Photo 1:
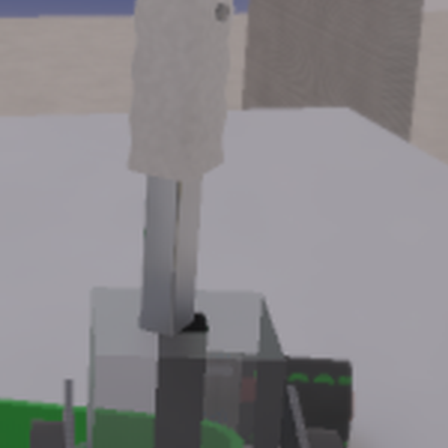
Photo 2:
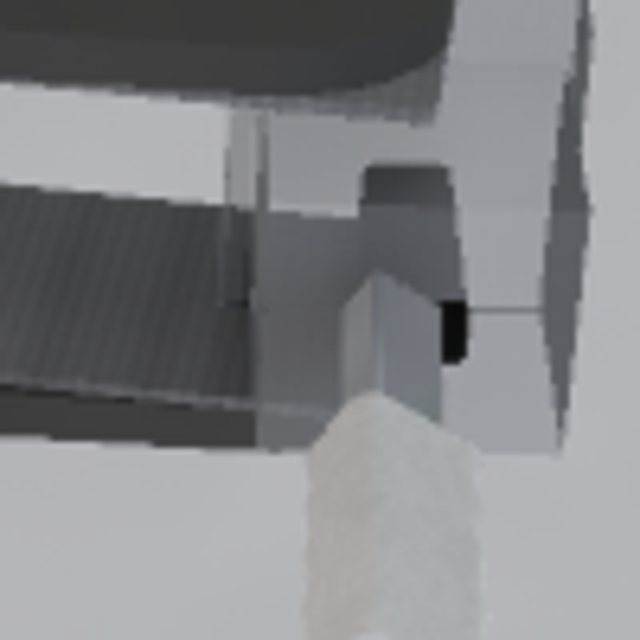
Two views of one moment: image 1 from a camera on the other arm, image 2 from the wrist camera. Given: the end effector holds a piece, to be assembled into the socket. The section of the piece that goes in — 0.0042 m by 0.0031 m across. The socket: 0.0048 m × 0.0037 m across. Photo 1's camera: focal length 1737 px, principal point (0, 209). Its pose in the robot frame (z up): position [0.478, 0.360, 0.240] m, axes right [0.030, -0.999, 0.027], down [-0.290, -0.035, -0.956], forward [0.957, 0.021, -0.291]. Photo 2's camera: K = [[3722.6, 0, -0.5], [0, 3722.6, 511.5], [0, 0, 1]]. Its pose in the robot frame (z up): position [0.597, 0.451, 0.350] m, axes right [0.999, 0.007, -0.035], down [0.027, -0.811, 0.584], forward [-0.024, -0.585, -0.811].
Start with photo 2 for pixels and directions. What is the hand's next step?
Tilt the piece's tail end 3° right, pivoting on its tip. Roll it 31° counterclockwise, as seen from its tail end. Move the piece 1 mm right and 2 mm away from the camera. Then guide it straight in.
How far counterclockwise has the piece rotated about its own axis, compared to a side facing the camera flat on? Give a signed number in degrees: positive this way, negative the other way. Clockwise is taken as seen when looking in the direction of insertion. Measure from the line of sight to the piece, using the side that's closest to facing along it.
-35
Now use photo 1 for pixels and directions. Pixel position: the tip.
(166, 324)
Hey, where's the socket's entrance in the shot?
(183, 321)
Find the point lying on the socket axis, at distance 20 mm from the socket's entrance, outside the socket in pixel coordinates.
(196, 86)
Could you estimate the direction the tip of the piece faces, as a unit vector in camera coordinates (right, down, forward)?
[-0.02, 0.94, 0.34]
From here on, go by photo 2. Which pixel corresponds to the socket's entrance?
(419, 332)
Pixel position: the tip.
(392, 308)
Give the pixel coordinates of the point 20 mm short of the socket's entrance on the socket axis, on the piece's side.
(443, 563)
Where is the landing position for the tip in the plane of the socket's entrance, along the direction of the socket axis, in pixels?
(391, 306)
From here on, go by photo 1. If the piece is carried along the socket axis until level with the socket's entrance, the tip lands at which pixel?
(166, 327)
